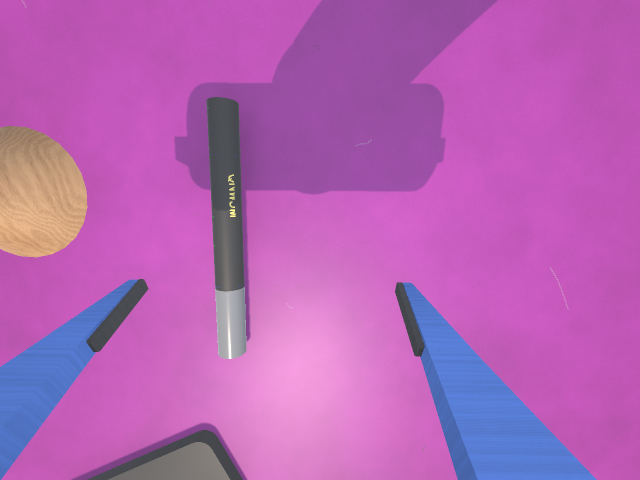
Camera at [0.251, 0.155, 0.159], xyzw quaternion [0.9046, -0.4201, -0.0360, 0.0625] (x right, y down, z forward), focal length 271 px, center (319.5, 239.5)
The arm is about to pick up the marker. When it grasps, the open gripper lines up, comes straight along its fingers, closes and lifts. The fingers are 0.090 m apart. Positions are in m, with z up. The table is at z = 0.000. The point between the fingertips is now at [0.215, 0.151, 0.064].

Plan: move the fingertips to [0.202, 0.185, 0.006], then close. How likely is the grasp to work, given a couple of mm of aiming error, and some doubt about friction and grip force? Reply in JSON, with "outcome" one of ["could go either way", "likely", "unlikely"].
{"outcome": "likely"}

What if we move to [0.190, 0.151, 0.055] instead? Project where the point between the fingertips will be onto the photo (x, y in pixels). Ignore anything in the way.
[235, 324]

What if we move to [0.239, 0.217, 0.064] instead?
[158, 108]

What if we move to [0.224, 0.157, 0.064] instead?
[271, 256]

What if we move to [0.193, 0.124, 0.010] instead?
[301, 314]
